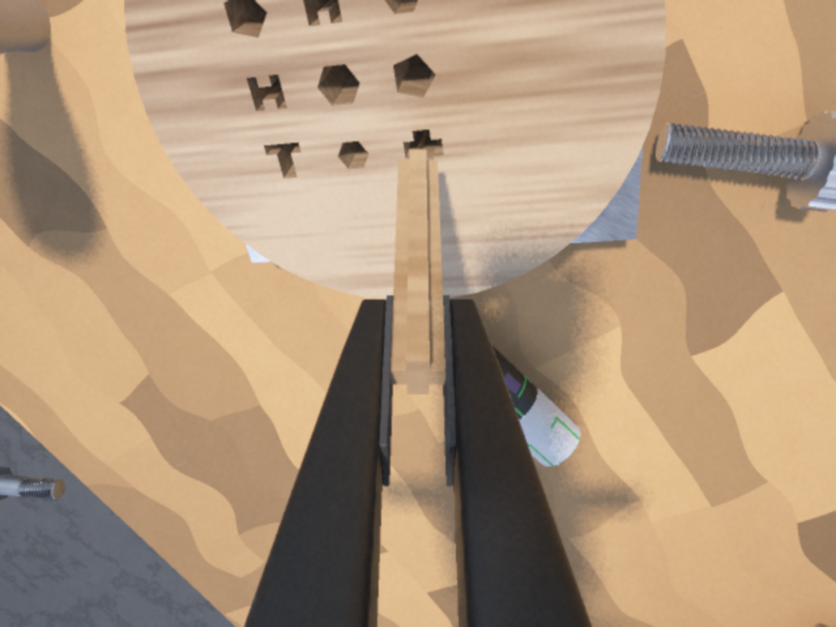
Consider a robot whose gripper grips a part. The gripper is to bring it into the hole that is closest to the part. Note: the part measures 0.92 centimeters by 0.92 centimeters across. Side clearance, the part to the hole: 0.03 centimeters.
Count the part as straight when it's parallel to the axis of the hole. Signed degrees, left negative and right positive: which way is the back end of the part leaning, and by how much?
+9°
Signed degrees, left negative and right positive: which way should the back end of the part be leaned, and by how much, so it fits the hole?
-9°
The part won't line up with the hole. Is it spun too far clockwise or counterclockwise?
It's spun 9° too far clockwise.
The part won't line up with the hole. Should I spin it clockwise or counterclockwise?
Spin it 9° counterclockwise.
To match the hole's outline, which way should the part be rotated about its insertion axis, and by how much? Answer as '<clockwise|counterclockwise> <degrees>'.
counterclockwise 9
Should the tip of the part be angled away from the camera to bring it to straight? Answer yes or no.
yes
